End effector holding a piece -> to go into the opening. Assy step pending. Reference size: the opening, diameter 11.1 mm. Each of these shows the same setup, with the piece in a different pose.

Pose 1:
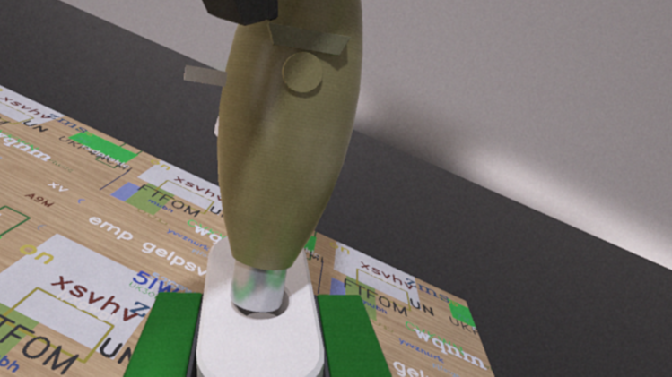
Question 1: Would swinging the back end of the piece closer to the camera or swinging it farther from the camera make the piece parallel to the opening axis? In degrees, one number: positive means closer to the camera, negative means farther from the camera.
16.5

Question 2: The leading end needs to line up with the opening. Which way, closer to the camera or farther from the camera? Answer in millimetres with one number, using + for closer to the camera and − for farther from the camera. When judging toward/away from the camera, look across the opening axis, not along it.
-2.7

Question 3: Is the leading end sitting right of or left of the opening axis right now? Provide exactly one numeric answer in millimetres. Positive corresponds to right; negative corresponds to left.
-1.4
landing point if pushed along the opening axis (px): [255, 307]
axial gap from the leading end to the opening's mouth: 1.7 mm

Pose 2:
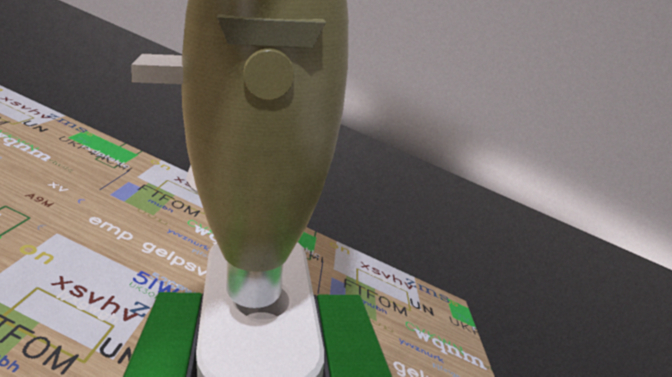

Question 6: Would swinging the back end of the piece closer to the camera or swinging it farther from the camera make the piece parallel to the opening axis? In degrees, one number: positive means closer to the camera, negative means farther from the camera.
0.2

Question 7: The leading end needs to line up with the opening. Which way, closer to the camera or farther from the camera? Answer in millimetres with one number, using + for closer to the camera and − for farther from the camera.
-5.5

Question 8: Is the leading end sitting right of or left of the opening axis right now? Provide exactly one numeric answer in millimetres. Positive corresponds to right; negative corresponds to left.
-1.7
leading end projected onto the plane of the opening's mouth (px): [253, 317]
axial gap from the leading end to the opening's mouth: 6.6 mm
